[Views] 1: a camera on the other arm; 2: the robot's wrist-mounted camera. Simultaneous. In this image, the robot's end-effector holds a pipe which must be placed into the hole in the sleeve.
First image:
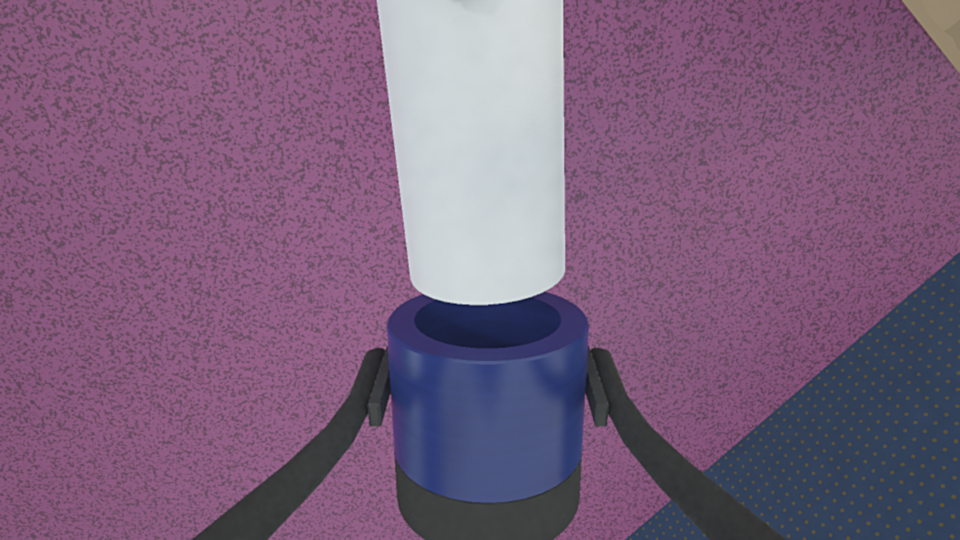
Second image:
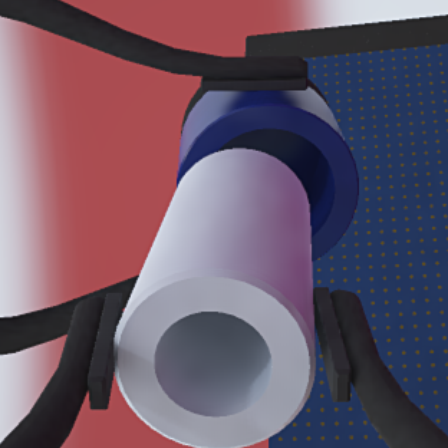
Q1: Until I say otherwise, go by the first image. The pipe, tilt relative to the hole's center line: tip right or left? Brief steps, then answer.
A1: Tip at (487, 269)
30 mm back along its center line: (476, 94)
If it were straight, that would be at (487, 93)
The difference has a component of 10.6 px left
At about 6.27 px/mm, that's 10.6 / 6.27 = 1.7 mm
Its back end leans asin(1.7 / 30) = 3° that way, so its tip points right
Answer: Right

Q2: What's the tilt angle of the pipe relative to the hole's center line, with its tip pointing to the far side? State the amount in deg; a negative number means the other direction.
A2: 6

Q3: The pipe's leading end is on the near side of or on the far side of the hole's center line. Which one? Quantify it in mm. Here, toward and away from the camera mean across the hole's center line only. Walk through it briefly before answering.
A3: The first image: tip at (487, 269), hole at (487, 316)
The second image: tip at (240, 215), hole at (268, 192)
Let g be the gap along the axis, d the offset away from the first image's camera, and s the offset to the right in the first image
s ≈ 0.0 mm
In the first image it looks 8.4 mm out along the axis: 0.92 g + 0.38 d = 8.4
In the second image it looks -6.1 mm across the axis (right is positive): 0.99 d - 0.16 s = -6.1
Solving: g = 11.7 mm, d = -6.2 mm
Answer: Near side, 6.2 mm
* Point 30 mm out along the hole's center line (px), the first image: (487, 160)
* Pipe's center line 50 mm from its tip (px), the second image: (218, 333)
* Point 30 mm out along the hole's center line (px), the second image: (279, 254)
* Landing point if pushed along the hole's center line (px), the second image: (238, 193)
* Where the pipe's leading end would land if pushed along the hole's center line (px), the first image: (487, 329)

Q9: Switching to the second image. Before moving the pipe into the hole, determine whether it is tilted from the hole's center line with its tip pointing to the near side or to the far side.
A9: Far side
